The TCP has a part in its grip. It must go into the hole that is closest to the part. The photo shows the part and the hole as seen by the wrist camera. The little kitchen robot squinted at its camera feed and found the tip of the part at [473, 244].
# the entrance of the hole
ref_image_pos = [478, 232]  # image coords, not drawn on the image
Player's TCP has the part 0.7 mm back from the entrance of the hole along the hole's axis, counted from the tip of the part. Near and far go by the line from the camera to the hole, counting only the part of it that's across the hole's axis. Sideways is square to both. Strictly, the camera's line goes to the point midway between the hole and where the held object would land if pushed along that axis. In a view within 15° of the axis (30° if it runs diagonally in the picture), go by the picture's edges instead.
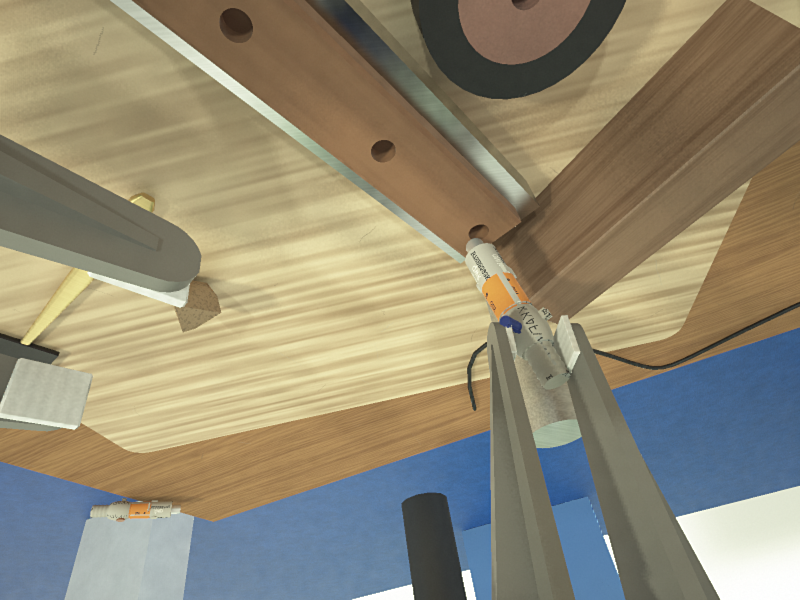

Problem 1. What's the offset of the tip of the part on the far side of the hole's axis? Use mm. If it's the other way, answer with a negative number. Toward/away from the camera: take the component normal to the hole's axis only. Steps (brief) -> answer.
Tip at [473, 244], hole at [478, 232]
Gap along the axis ≈ 0.7 mm
Pushed straight in, it lands at [472, 242]
Its miss has a component of 7.7 px away from the camera
Scale that way ≈ 1.85 px/mm
Offset = 7.7 / 1.85 = 4.2 mm
=> 4.2

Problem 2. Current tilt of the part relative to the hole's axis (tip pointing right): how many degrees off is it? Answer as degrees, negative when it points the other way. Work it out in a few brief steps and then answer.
Tip at [473, 244]
50 mm back along its center line: [534, 344]
If it were straight, that would be at [510, 349]
The difference has a component of 24.5 px right
At about 3.18 px/mm, that's 24.5 / 3.18 = 7.7 mm
Its tail end leans asin(7.7 / 50) = 9° that way, so its tip points left
=> -9

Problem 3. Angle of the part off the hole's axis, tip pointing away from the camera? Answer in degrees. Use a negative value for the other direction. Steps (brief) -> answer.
If it were straight, the part would be seen about 45° from end-on
It's seen about 50° from end-on
Its tail end leans 50 - 45 = 5° away from the camera, so its tip points towards the camera
=> -5
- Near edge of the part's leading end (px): [471, 239]
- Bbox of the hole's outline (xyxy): [468, 224, 488, 240]
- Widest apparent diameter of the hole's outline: 21 px
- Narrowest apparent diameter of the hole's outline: 15 px
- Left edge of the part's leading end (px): [466, 247]
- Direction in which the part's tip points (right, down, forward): [-0.30, -0.73, 0.61]
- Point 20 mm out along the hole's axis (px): [492, 269]
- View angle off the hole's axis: 44°
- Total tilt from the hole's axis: 10°
